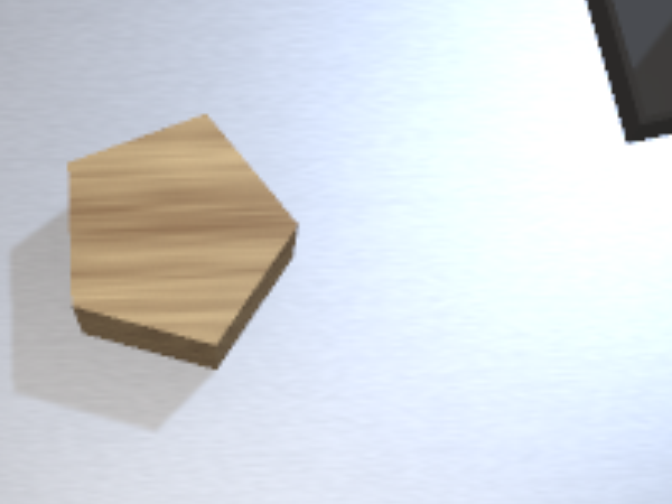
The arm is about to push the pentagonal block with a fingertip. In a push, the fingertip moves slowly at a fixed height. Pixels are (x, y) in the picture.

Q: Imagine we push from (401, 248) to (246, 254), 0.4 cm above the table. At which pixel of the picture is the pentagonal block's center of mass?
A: (173, 246)

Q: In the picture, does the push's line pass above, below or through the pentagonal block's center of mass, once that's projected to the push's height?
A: Through it

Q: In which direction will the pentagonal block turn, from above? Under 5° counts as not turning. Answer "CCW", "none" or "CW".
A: none
